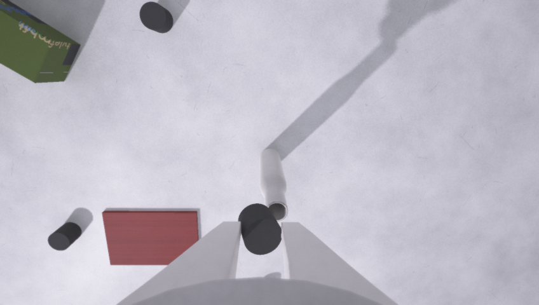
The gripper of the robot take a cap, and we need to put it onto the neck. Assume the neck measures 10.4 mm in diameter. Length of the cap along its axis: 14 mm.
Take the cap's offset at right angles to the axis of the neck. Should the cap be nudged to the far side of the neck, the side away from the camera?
Yes
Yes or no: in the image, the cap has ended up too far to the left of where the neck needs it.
Yes
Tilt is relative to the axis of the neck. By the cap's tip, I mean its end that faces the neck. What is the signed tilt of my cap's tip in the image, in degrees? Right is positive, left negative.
-12.6°
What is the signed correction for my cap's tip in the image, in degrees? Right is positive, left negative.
12.6°
